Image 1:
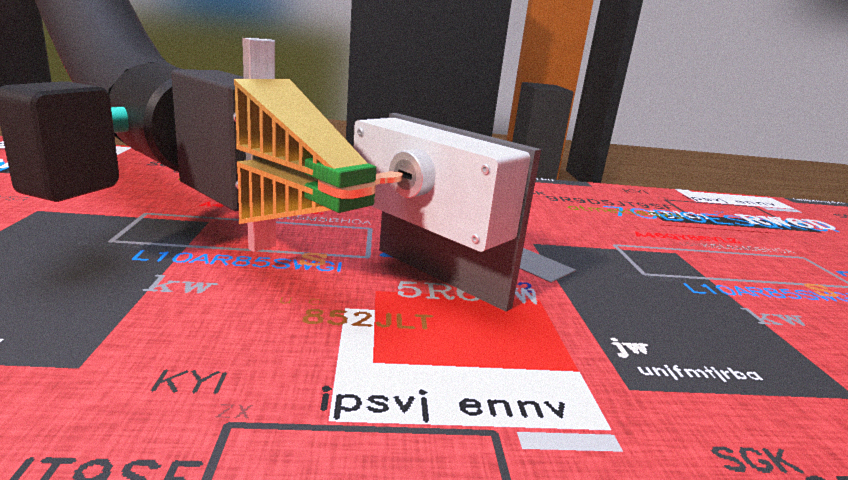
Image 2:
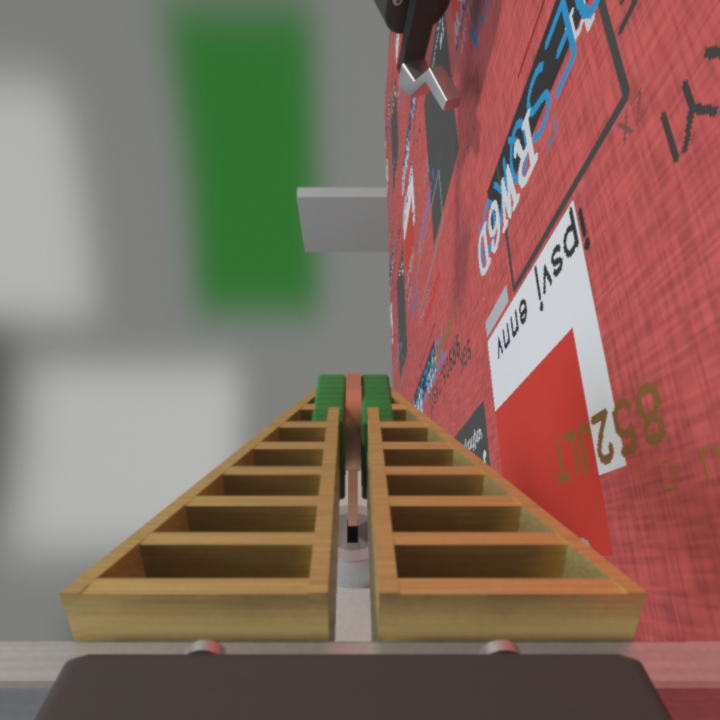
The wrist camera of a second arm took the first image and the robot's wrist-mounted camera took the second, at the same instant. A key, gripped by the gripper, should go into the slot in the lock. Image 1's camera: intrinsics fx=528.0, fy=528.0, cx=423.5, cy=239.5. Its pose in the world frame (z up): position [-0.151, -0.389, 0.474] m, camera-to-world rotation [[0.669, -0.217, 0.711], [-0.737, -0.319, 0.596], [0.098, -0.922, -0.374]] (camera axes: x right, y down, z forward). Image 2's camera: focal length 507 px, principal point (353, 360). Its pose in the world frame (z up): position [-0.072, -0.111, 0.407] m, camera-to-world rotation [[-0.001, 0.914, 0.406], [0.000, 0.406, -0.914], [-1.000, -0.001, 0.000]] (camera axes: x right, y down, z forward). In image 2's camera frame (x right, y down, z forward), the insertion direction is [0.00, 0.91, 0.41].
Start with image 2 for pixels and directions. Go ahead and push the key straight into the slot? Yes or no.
Yes. It's lined up and straight, so slide it straight in.
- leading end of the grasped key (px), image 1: (400, 175)
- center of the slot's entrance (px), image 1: (404, 174)
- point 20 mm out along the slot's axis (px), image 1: (374, 180)
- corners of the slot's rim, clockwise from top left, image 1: (398, 169), (412, 173), (411, 180), (397, 175)
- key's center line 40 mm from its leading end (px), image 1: (333, 188)
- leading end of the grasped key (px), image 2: (352, 522)
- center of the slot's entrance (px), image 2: (352, 530)
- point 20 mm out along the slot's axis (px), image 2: (352, 471)
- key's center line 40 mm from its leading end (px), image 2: (353, 395)
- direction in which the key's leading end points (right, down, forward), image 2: [-0.01, 0.91, 0.41]
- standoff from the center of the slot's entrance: 2.9 mm
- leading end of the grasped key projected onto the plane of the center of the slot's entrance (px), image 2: (352, 531)
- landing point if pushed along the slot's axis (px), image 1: (404, 174)
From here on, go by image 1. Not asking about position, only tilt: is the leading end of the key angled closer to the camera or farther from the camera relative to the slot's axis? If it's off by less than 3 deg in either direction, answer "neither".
neither
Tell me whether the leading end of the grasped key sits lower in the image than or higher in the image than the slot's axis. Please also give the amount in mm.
0.0 mm
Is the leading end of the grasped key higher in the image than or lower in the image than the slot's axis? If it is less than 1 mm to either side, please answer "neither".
neither
